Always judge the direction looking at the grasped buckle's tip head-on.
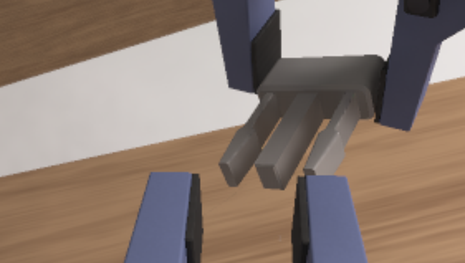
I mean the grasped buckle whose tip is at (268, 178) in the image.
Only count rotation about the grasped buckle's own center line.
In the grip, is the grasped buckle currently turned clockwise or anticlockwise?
anticlockwise
